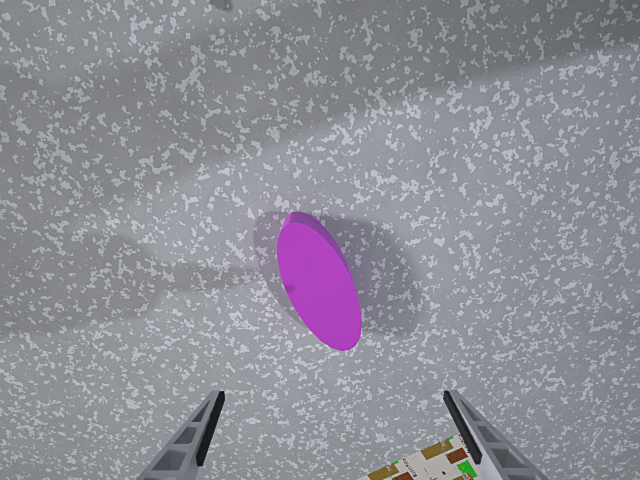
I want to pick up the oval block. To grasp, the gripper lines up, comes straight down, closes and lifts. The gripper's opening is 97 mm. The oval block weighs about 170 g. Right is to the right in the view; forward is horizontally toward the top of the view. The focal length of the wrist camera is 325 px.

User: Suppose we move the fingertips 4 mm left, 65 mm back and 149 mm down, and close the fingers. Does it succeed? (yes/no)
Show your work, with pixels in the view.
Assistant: Open fingertips: (268, 331) and (371, 331)
Their height above the table: 10 mm
Way in: clear.
The fingers overlap it by 27 mm from their tips.
They meet a corner or a slope.
That's too steep for friction to hold.
Answer: no
